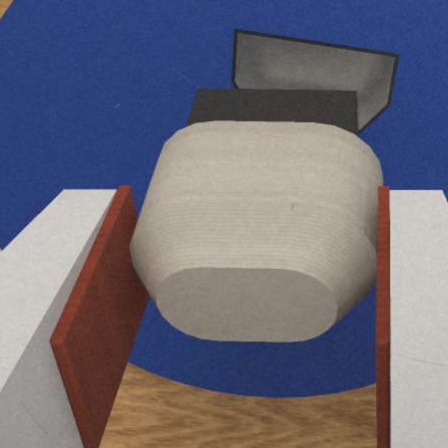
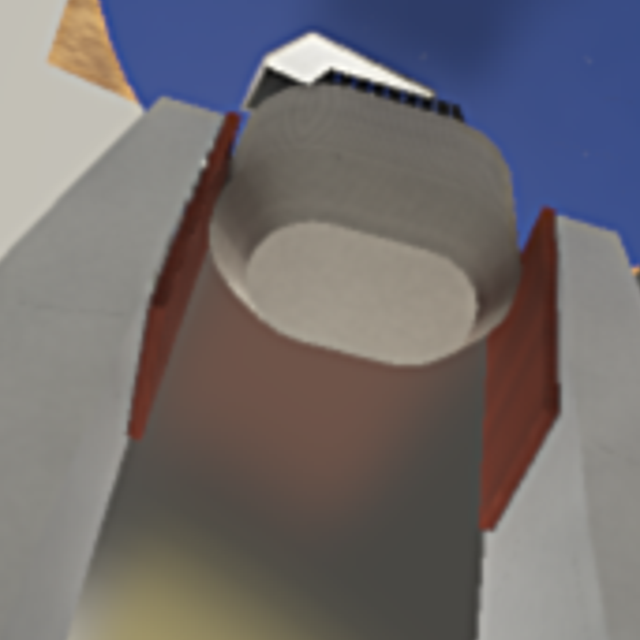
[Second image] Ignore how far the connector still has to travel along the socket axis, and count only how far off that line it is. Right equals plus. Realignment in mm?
-3.7 mm
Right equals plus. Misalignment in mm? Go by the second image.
3.7 mm
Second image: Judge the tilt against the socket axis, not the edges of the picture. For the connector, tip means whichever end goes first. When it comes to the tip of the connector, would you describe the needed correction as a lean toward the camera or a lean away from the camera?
Toward
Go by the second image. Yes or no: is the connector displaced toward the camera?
Yes
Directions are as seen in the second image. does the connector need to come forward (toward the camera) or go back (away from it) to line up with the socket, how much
back, 1.9 mm
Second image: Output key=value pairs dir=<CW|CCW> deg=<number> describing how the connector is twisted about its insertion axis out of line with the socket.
dir=CCW deg=9
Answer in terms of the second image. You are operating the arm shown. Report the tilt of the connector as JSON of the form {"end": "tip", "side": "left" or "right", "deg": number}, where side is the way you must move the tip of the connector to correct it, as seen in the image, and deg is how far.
{"end": "tip", "side": "right", "deg": 2}
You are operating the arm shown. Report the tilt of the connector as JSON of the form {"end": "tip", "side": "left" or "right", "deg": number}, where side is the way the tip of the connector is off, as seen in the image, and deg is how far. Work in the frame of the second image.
{"end": "tip", "side": "left", "deg": 2}
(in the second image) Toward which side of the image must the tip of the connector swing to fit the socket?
Right
